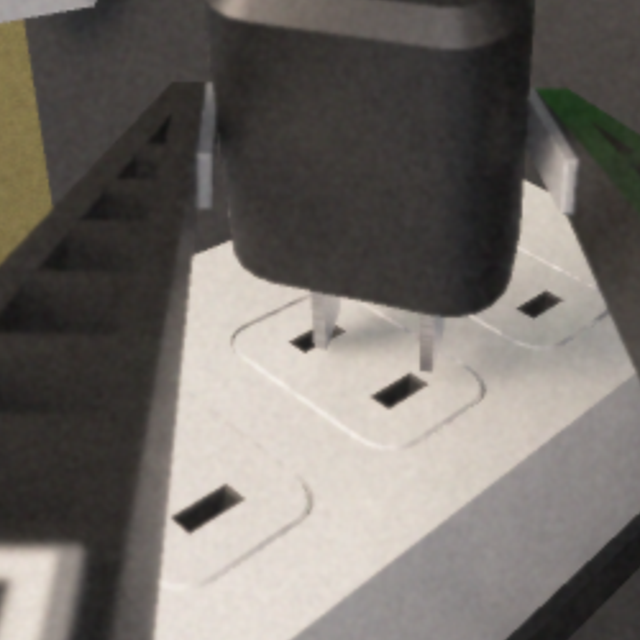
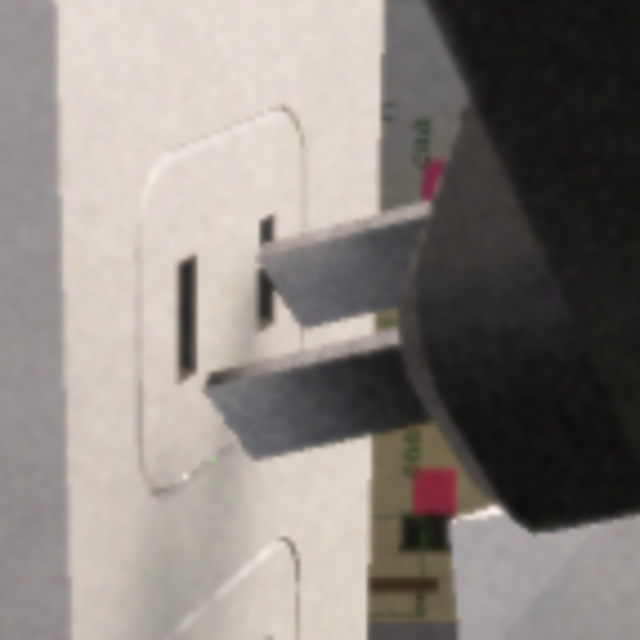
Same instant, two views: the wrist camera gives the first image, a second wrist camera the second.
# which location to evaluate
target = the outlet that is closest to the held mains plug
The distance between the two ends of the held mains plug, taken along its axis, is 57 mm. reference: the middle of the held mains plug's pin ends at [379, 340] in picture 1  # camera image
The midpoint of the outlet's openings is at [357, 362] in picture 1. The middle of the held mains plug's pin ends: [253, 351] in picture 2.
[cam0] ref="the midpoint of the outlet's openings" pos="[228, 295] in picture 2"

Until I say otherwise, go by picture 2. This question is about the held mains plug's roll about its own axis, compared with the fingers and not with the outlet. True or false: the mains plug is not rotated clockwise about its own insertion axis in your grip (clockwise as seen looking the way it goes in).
False
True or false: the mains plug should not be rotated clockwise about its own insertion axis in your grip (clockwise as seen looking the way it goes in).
True
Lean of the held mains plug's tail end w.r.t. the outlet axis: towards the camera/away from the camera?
Towards
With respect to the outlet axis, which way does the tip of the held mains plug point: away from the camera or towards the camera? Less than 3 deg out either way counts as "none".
Away
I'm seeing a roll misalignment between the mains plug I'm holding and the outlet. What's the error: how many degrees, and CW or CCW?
26° CCW
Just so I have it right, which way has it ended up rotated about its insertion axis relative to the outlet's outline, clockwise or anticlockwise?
Anticlockwise
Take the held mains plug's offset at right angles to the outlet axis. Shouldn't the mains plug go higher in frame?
Yes
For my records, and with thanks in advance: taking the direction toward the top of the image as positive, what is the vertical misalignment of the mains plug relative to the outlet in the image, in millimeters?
-3.3 mm
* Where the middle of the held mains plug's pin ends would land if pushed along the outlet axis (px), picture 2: [226, 347]
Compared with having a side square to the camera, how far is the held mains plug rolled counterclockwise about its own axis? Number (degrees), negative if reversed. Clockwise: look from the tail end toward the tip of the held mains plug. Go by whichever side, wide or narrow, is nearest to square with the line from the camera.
35
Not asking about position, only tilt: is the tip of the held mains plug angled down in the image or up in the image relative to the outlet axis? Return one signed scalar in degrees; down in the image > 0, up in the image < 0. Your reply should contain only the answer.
19
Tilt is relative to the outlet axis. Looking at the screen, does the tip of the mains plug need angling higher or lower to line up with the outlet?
Higher
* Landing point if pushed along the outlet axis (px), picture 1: [377, 353]
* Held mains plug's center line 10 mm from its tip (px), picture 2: [392, 318]
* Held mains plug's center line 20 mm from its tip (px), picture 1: [375, 222]
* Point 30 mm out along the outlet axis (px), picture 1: [399, 130]
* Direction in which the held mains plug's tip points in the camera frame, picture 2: [-0.94, 0.18, 0.30]
